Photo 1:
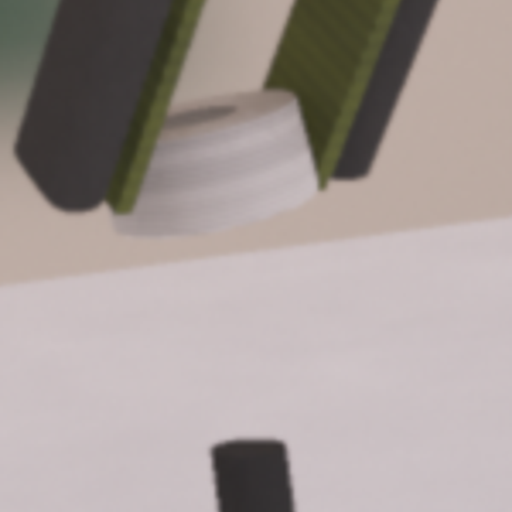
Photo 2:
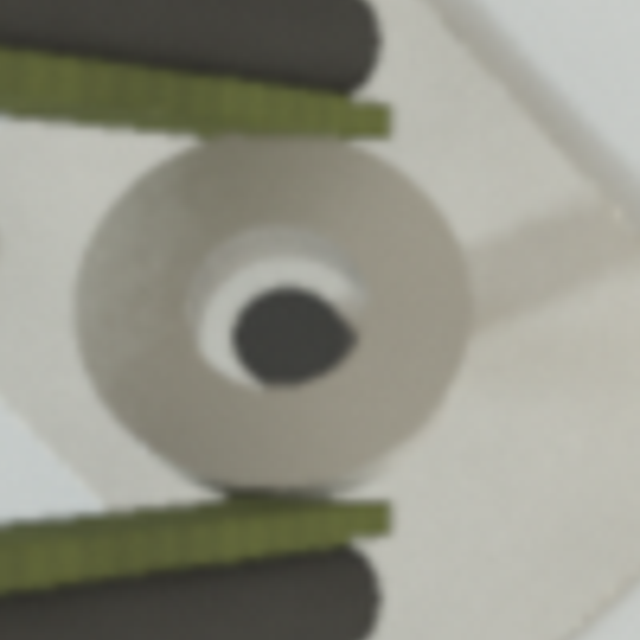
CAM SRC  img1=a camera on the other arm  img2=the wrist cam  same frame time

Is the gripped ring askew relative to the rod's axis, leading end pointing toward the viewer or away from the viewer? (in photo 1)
away
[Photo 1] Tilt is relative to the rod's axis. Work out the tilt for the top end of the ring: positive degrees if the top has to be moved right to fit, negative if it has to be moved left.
+7°
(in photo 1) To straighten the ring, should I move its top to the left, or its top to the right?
Top to the right
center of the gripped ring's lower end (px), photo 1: (214, 208)
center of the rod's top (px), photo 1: (248, 447)
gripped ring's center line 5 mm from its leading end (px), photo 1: (202, 161)
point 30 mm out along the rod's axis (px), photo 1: (209, 148)
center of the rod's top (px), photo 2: (289, 338)
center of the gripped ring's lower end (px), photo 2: (287, 334)
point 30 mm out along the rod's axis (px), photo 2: (260, 323)
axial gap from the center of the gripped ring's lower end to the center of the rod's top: 2.4 cm
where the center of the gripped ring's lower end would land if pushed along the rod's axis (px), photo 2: (306, 344)
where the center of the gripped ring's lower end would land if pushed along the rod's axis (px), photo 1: (245, 444)
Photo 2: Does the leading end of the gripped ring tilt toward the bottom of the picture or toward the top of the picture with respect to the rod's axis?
down
